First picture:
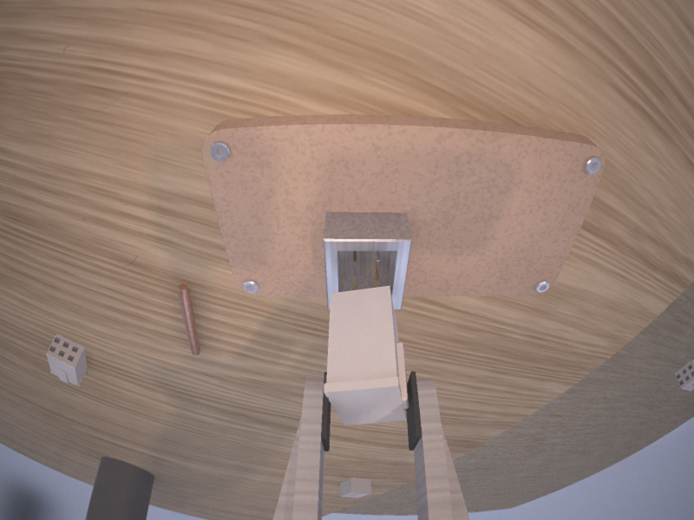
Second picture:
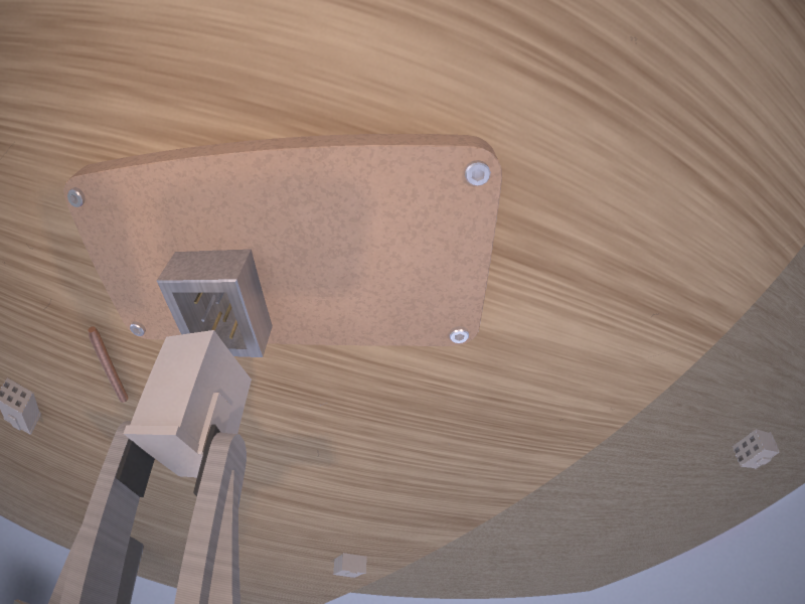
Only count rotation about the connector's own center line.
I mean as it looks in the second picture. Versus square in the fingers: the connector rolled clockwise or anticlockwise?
Anticlockwise
